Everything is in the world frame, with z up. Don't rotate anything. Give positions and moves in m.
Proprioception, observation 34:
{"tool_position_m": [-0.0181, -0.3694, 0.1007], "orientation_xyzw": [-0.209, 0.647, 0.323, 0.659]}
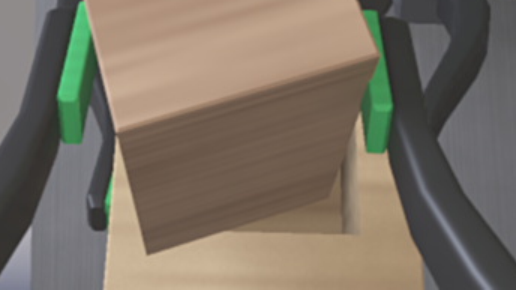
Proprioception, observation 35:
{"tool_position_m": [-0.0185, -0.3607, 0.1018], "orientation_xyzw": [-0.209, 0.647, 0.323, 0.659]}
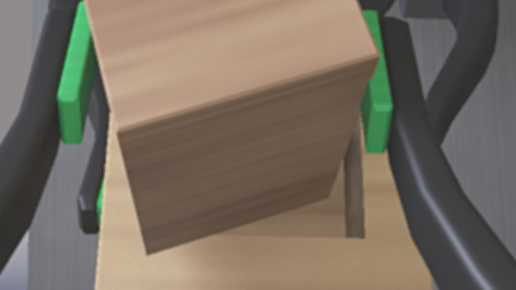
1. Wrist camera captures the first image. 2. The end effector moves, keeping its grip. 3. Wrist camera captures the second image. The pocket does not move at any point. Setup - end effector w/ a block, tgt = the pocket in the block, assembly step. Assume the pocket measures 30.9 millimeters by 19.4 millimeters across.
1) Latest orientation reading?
[-0.209, 0.647, 0.323, 0.659]

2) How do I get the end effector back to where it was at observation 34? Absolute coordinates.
[-0.0181, -0.3694, 0.1007]
